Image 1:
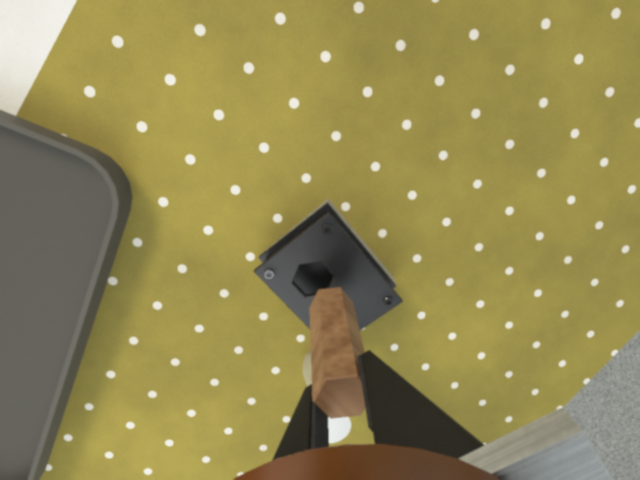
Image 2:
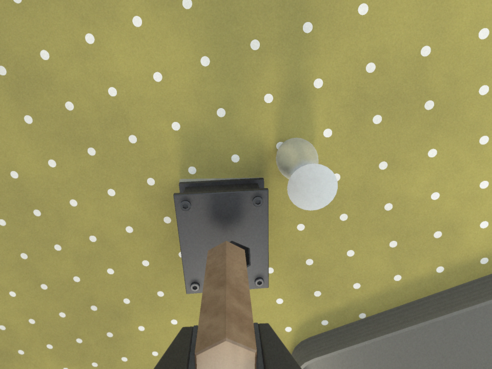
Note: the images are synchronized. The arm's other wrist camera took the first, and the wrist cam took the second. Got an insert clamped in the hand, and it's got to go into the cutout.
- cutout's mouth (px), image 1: [313, 280]
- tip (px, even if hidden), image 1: [331, 304]
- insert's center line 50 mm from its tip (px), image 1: [342, 386]
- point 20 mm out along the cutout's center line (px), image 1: [313, 300]
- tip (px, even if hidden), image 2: [226, 259]
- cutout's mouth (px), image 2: [232, 258]
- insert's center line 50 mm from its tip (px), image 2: [226, 351]
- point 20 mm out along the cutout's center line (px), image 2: [233, 283]
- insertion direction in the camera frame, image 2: [-0.07, -0.33, 0.94]
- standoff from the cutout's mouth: 13.8 mm
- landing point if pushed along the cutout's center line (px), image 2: [226, 243]
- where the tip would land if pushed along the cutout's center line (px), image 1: [329, 289]
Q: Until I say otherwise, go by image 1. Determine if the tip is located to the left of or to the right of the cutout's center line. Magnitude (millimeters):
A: right, 8.0 mm
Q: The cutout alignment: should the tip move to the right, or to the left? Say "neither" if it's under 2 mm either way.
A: left
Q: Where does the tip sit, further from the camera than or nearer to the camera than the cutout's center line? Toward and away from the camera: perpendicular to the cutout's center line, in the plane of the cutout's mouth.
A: further
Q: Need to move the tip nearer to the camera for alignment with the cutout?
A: yes
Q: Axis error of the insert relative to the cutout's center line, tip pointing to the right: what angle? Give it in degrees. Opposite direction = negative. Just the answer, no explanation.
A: -2
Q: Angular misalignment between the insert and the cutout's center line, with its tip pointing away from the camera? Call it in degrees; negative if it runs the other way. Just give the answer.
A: -2
